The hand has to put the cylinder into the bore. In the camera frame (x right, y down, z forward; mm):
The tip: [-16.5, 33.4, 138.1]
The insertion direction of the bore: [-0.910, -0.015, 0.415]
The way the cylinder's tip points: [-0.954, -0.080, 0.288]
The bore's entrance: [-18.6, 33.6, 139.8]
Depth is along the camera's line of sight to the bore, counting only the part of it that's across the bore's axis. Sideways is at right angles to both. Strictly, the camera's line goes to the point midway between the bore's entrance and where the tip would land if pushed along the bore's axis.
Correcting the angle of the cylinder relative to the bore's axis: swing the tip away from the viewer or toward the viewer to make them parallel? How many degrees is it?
Away, 8°

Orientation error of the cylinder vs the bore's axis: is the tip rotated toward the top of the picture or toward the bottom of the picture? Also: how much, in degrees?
Up, 1°

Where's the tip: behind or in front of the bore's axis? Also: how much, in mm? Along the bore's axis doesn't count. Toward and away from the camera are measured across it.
In front, 0.7 mm
